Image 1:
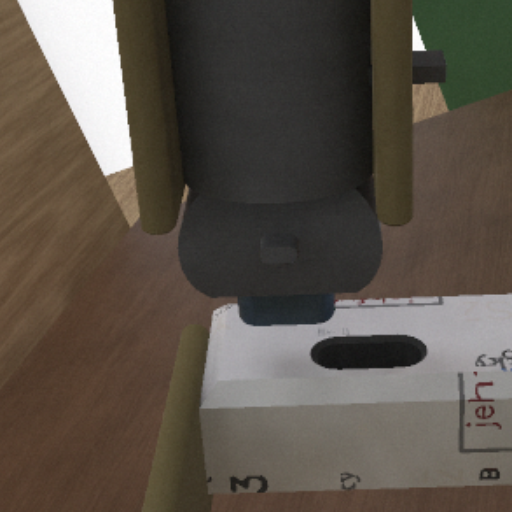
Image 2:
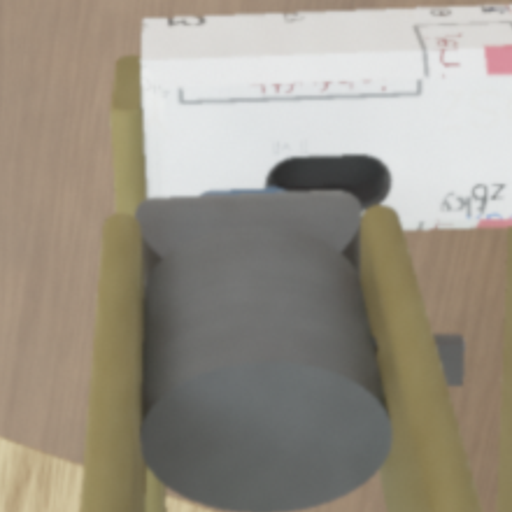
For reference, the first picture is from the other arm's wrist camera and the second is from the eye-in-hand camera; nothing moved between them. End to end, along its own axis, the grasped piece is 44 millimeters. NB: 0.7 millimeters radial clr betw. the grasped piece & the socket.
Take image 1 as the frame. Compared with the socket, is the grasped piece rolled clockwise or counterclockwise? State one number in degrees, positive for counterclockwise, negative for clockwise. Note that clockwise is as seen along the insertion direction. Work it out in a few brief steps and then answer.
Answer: Across its tip, its midline runs from (242, 316) to (332, 313)
Matched to the socket, that would run from (242, 316) to (332, 313)
So it's rolled about 0°
Final answer: 0

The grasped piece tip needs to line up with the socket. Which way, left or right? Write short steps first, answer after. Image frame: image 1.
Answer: Tip at (287, 315), socket at (368, 351)
Gap along the axis ≈ 5.6 mm
Pushed straight in, it lands at (289, 352)
Its miss has a component of 79.2 px left
Scale that way ≈ 7.77 px/mm
Offset = 79.2 / 7.77 = 10.2 mm
Final answer: right

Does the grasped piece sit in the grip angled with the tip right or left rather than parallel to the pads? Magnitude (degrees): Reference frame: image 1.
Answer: 0 degrees

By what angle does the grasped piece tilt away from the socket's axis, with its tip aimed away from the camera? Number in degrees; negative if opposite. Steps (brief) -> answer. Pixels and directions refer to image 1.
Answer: Tip at (287, 315)
30 mm back along its center line: (273, 91)
If it were straight, that would be at (273, 90)
The difference has a component of 0.6 px closer to the camera
At about 3.15 px/mm, that's 0.6 / 3.15 = 0.2 mm
Its rear end leans asin(0.2 / 30) = 0° that way
Final answer: 0

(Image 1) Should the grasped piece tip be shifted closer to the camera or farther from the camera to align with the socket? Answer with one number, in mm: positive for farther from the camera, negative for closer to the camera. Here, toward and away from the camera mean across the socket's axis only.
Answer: -0.5
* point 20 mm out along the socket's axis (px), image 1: (365, 211)
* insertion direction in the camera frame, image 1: [0.05, 0.87, 0.48]
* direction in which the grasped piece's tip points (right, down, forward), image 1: [0.04, 0.87, 0.49]
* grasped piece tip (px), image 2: (243, 206)
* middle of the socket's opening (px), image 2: (328, 183)
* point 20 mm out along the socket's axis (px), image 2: (345, 269)
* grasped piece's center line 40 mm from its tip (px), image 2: (262, 411)
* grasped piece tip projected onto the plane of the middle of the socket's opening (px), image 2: (241, 184)

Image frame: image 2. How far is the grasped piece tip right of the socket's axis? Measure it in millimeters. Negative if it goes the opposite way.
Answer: -10.1

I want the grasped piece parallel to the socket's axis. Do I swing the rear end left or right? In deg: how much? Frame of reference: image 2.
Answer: 0 degrees
